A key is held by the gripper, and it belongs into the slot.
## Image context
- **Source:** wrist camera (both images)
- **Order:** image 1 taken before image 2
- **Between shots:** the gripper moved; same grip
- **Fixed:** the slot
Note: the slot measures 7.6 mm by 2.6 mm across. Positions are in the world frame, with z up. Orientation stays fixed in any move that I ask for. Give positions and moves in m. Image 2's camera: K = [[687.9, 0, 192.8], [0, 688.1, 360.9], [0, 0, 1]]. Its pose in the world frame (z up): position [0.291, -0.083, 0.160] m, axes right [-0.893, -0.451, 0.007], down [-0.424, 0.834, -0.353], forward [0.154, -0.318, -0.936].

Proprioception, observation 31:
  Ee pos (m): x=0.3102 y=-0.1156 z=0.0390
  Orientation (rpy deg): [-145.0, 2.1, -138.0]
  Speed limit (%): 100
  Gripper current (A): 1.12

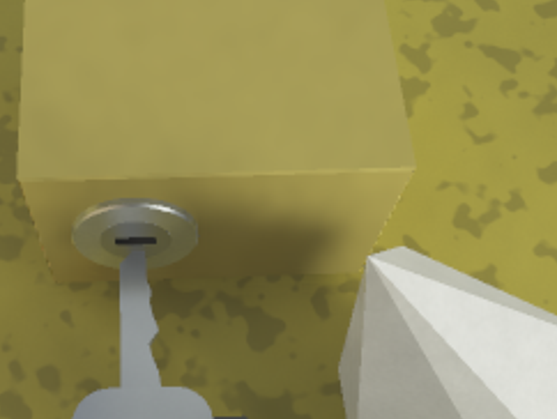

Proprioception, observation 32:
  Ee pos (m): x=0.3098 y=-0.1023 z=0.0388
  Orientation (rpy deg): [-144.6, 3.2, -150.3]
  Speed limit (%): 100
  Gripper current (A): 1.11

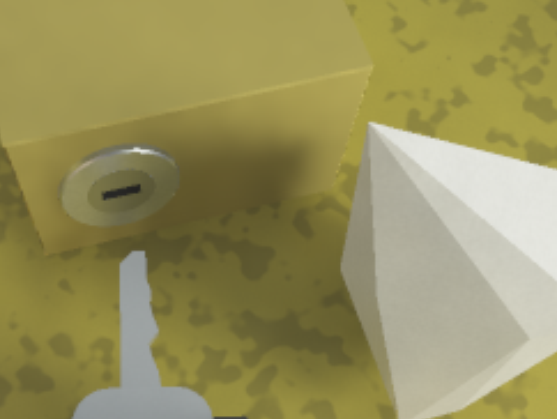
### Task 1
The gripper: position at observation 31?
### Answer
x=0.3102 y=-0.1156 z=0.0390
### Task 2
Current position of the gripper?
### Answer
x=0.3098 y=-0.1023 z=0.0388
